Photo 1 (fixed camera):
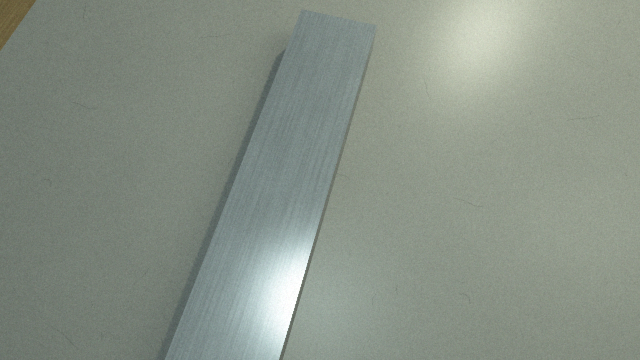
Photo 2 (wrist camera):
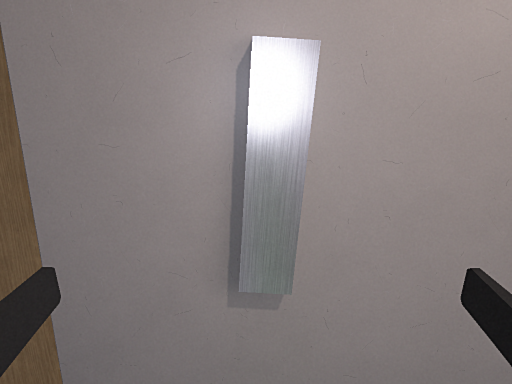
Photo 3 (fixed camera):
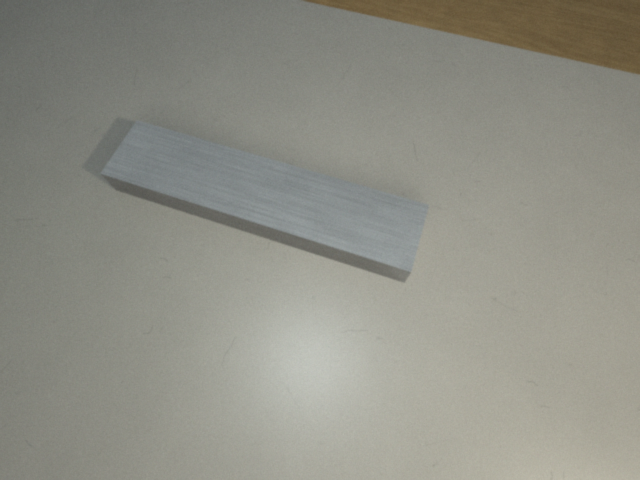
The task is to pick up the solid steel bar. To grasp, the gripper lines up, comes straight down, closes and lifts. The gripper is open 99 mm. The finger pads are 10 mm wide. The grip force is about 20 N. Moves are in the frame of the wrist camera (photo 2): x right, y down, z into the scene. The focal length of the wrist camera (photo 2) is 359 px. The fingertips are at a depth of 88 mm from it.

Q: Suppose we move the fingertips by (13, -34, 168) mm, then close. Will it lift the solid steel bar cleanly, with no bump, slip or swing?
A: Yes

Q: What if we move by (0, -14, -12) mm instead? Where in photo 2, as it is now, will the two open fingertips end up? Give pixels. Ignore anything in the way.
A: (27, 228) and (496, 229)

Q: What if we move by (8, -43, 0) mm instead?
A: (89, 108) and (495, 108)
